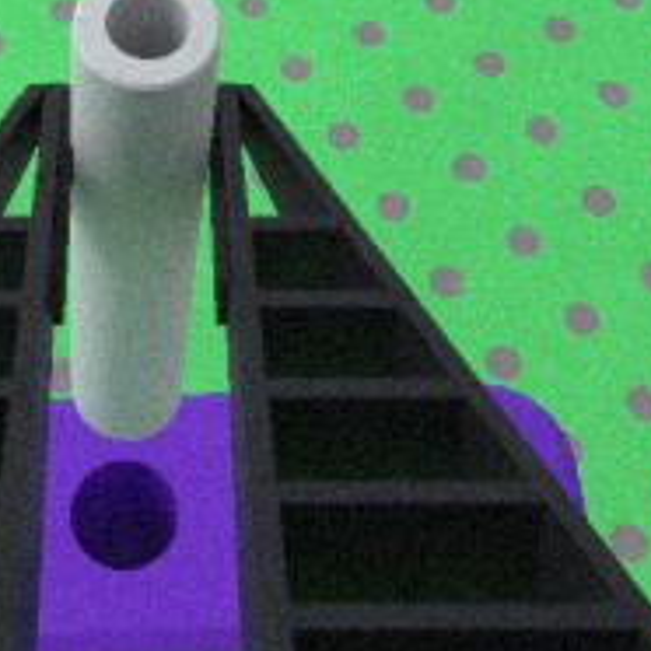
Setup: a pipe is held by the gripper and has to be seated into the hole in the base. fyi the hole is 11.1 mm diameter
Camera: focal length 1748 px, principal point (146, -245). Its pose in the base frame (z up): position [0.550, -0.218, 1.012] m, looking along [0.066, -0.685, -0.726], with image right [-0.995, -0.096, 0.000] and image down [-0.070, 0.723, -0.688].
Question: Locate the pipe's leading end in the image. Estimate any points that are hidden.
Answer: (127, 385)
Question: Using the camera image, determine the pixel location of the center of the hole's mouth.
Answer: (124, 514)
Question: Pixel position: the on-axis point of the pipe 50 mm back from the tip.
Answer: (142, 114)
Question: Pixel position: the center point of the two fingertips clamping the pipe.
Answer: (140, 104)
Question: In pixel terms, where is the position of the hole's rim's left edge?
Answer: (70, 515)
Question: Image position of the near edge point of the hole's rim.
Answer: (125, 570)
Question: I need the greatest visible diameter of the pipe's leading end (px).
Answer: 110 px
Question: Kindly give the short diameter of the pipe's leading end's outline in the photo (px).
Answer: 107 px
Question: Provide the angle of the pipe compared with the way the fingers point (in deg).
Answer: 67.7 deg
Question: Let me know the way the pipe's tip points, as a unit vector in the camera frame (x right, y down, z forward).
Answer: [-0.03, 0.68, 0.74]
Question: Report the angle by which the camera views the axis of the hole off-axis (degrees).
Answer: 20.0 deg
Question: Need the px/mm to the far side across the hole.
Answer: 10.1
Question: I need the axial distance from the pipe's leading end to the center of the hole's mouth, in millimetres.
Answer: 16.8 mm
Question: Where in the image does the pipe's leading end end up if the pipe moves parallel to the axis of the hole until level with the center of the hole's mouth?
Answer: (128, 454)
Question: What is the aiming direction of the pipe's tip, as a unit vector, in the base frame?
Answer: [0.03, -0.01, -1.00]
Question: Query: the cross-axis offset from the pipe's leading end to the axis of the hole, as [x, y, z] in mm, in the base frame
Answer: [-0.2, 6.1, 0.0]
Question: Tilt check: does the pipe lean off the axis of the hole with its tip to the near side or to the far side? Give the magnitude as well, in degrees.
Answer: Far side, 0.9 deg
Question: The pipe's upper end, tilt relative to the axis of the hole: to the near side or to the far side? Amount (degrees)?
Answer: Near side, 0.9 deg
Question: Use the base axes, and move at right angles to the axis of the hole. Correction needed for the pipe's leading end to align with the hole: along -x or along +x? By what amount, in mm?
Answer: -x, 0.2 mm
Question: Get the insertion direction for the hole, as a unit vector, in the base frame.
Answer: [0.00, 0.00, -1.00]
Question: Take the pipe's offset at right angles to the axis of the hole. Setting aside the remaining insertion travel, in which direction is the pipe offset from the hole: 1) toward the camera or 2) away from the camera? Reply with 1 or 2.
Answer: 2
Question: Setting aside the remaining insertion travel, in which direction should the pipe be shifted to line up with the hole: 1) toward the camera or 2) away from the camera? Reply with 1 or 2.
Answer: 1
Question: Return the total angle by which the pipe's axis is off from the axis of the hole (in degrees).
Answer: 2.0 deg
